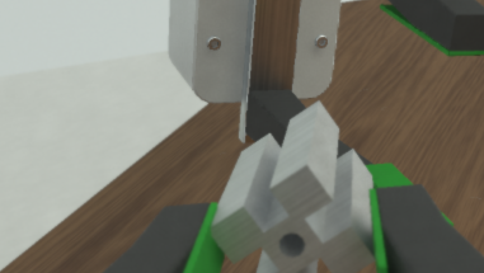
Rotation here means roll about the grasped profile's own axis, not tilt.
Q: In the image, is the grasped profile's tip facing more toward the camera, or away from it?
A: away
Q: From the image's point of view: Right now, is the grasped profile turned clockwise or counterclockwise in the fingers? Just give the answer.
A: counterclockwise
